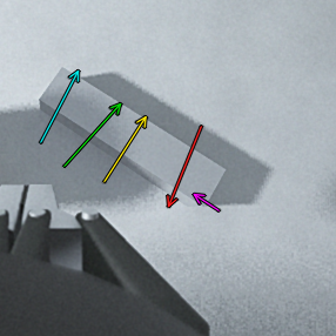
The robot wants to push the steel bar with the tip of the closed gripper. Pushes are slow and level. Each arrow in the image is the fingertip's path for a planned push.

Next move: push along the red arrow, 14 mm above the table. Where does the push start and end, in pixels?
From (201, 126) to (168, 206)

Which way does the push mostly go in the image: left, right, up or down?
down

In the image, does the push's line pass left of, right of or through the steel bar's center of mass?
Right of it

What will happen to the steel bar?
It slides, and turns clockwise by about 40° (seen from above).
